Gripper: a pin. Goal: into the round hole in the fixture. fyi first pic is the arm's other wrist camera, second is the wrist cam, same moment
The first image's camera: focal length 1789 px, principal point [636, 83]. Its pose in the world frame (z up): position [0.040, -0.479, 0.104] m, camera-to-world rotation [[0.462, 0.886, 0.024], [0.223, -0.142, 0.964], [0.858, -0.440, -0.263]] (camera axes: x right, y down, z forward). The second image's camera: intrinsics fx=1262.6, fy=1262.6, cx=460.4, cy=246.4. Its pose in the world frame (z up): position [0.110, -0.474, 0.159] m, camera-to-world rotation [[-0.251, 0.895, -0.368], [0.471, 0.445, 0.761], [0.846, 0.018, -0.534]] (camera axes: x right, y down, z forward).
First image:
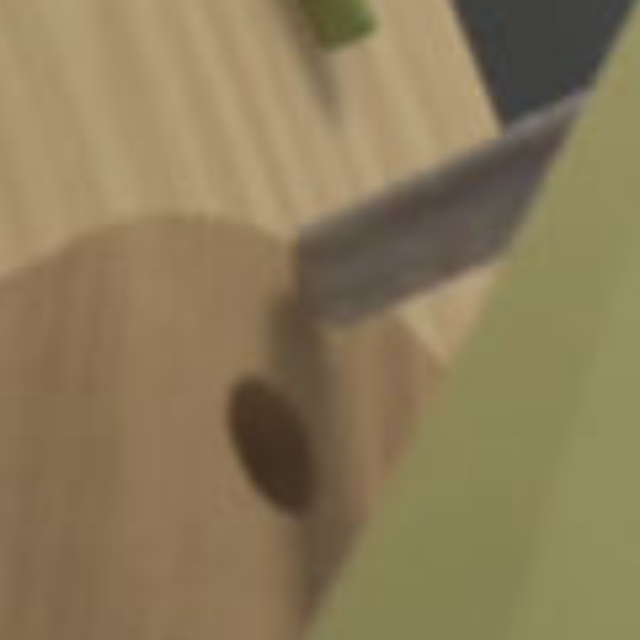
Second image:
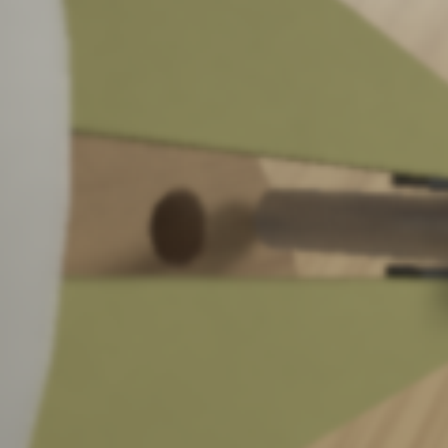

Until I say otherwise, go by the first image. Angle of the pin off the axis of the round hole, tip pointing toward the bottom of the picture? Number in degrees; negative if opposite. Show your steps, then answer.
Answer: Tip at [317, 279]
10 mm back along its center line: [423, 231]
If it were straight, that would be at [420, 227]
The difference has a component of 4.4 px toward the bottom of the picture
At about 12.67 px/mm, that's 4.4 / 12.67 = 0.3 mm
Its rear end leans asin(0.3 / 10) = 2° that way, so its tip points toward the top of the picture
So: -2
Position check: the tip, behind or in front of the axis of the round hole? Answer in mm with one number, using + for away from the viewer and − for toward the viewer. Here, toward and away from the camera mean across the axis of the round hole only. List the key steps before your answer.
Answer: The first image: tip at [317, 279], round hole at [276, 442]
The second image: tip at [270, 218], round hole at [180, 228]
Let g be the gap along the axis, d the offset away from the first image's camera, and s the offset downward in the first image
s ≈ -9.8 mm
In the first image it looks 8.1 mm out along the axis: 0.86 g + 0.5 d + 0.02 s = 8.1
In the second image it looks -1.7 mm across the axis (down is positive): 0.52 d + 0.86 s = -1.7
Solving: g = 2.1 mm, d = 12.9 mm
So: 12.9
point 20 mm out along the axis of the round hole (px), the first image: [505, 332]
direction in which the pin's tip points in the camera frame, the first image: [-0.88, 0.41, 0.24]
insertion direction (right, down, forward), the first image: [-0.86, 0.44, 0.26]
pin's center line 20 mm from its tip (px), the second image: [382, 225]
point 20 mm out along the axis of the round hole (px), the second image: [294, 230]
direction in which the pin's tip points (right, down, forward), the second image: [-0.85, -0.06, 0.53]
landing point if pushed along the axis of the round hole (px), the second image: [259, 217]
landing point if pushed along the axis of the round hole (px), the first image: [296, 290]
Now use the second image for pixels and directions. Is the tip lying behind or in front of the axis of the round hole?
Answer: behind
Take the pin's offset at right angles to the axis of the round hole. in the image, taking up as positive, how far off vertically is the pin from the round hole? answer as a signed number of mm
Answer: +1.6 mm
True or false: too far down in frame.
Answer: False
